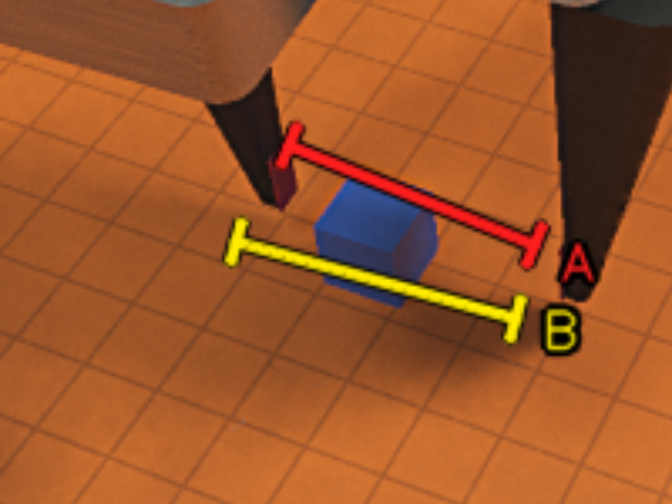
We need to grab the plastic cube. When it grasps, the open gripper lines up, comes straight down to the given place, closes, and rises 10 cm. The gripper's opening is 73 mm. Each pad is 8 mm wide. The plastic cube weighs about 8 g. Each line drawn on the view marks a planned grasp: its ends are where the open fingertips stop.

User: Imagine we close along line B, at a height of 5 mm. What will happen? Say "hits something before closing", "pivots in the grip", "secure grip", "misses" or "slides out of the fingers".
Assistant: secure grip
